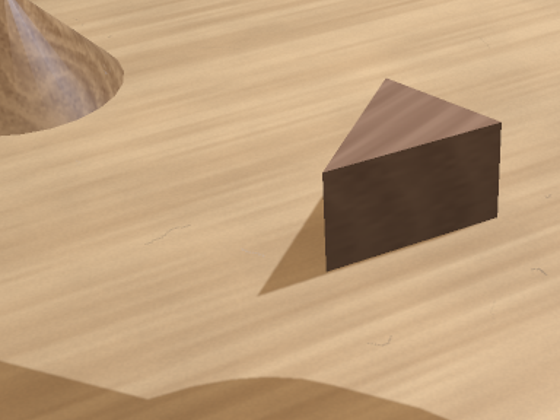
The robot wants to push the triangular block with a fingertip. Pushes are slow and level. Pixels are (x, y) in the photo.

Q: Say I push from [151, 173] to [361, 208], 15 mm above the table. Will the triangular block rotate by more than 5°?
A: Yes
